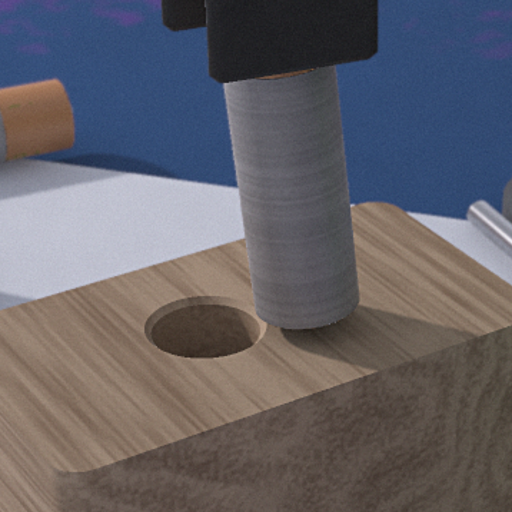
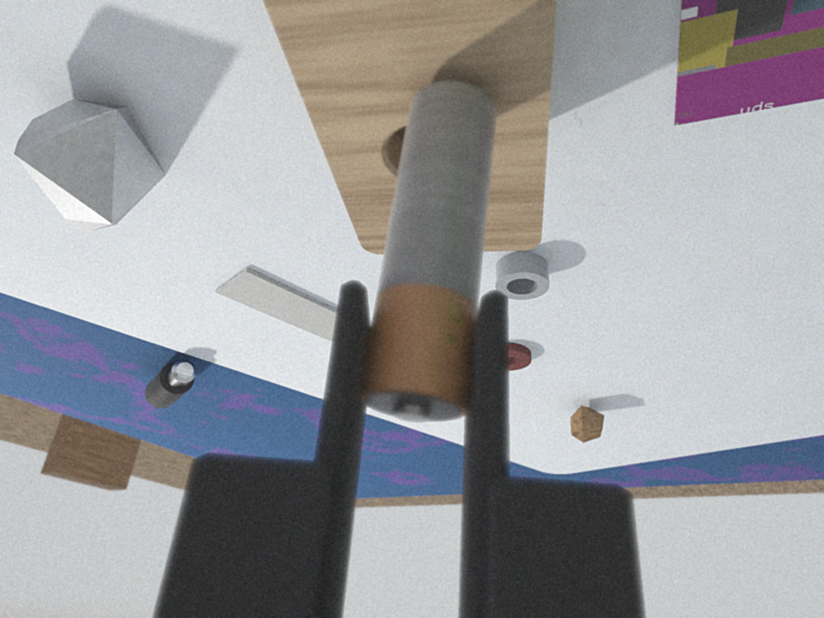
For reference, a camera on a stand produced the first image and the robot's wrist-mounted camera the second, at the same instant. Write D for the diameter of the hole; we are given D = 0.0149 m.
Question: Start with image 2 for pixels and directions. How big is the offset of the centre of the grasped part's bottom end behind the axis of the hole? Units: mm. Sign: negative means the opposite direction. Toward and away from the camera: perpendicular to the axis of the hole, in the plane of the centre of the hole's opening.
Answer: -13.2

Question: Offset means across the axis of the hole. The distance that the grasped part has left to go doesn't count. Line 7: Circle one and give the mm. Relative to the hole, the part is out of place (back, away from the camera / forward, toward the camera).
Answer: Forward, toward the camera, 13.2 mm

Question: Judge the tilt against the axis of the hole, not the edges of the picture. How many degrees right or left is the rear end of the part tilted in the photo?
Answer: 4° left.

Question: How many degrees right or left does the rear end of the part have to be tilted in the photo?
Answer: 4° right.

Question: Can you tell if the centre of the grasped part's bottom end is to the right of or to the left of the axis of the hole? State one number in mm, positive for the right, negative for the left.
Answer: 4.3

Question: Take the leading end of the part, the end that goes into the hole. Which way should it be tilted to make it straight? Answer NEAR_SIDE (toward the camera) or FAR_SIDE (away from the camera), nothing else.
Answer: FAR_SIDE

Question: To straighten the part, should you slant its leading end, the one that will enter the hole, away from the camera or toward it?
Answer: away
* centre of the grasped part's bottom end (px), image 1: x=307, y=305
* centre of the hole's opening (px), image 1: x=205, y=326
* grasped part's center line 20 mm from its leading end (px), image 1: x=291, y=170
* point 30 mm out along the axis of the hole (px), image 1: x=195, y=122
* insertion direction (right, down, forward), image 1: [0.00, 0.83, 0.56]
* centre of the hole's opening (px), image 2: x=425, y=156
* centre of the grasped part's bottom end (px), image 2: x=453, y=112
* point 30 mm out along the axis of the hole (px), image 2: x=414, y=294
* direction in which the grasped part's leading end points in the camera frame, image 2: [0.13, -0.90, 0.41]
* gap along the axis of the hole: 2.6 mm
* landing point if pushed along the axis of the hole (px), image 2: x=453, y=101
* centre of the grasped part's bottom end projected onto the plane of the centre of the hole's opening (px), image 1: x=307, y=321
